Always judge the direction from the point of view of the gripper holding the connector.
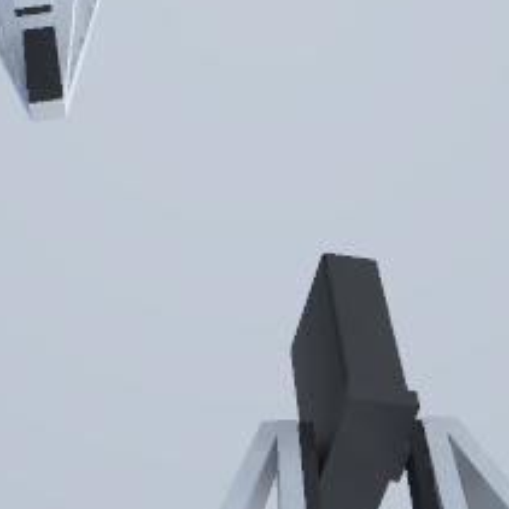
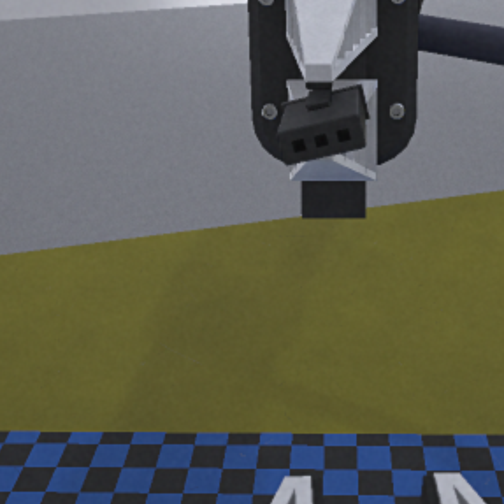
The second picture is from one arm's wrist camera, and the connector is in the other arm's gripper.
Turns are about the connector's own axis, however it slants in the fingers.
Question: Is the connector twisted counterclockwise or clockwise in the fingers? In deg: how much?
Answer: 13° clockwise
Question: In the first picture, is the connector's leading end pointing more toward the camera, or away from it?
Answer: away
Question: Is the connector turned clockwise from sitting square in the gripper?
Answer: yes
